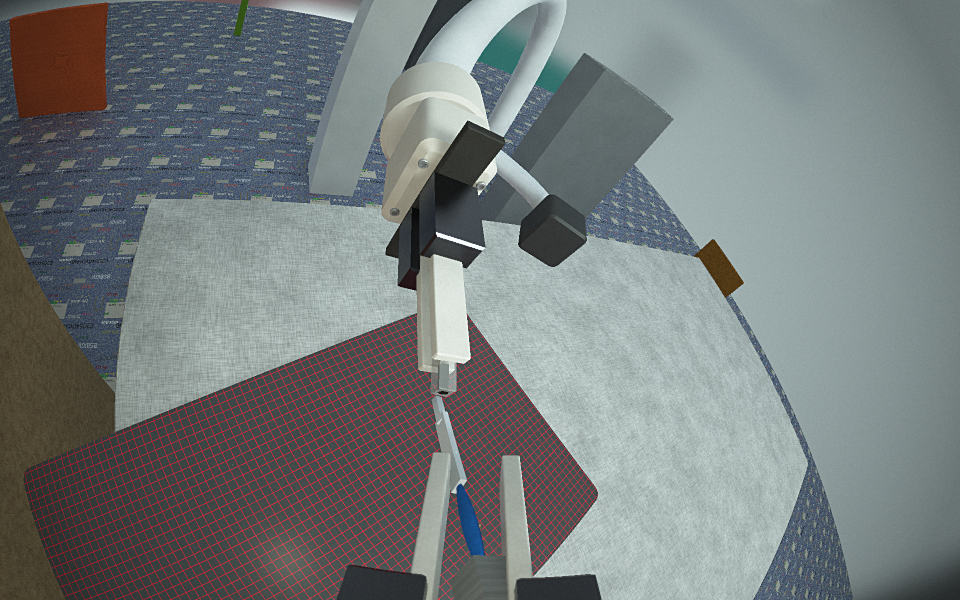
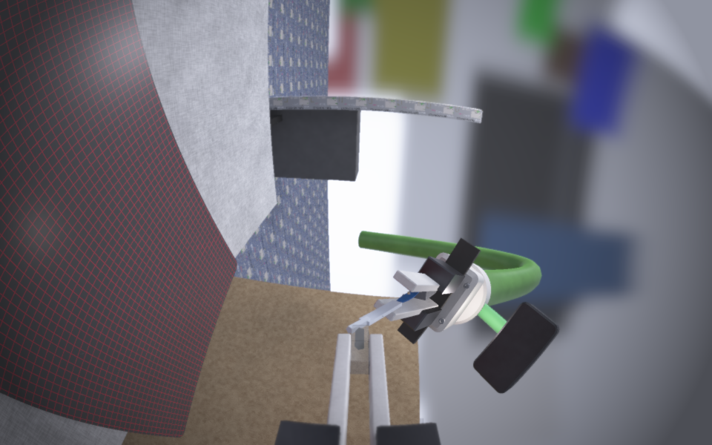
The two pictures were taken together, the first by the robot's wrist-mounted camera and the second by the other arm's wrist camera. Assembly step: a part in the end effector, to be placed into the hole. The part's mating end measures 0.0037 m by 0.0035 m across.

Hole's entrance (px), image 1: x=443, y=392
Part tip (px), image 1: x=436, y=399
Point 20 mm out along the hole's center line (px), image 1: x=441, y=448
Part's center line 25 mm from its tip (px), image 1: x=448, y=446
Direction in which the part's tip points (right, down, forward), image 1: [-0.23, -0.35, 0.91]
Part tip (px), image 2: x=349, y=330
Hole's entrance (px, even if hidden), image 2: x=360, y=331
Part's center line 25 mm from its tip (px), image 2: x=380, y=312
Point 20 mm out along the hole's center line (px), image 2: x=360, y=308
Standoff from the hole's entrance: 1.1 mm
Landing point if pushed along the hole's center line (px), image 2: x=349, y=331
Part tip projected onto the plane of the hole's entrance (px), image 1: x=436, y=396

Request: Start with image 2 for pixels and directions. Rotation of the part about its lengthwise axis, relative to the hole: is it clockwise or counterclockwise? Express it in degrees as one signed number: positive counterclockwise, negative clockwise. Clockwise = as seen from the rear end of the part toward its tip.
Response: 0

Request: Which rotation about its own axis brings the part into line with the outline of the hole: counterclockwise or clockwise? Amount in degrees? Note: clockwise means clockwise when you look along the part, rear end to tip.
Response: 0 deg

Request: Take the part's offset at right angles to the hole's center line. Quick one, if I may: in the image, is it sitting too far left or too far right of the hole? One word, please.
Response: left

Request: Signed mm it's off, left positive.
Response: 4.6 mm

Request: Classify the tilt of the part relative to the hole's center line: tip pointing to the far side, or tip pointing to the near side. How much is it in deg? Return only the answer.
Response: 6 deg to the near side

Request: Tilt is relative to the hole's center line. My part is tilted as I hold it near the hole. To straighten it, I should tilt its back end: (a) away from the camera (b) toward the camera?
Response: b

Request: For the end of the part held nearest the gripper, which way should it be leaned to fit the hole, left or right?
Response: left

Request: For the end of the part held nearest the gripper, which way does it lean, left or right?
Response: right
